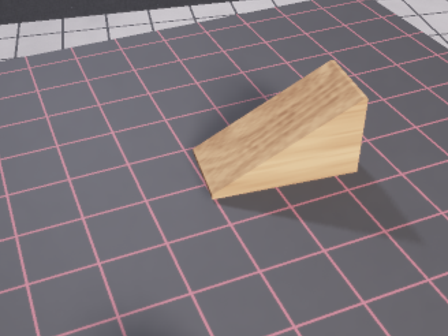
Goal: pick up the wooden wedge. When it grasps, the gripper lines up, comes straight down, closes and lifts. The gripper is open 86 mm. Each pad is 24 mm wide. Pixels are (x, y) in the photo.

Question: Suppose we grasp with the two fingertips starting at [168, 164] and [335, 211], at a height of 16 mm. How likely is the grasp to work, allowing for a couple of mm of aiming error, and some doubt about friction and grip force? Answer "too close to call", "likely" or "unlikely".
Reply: unlikely
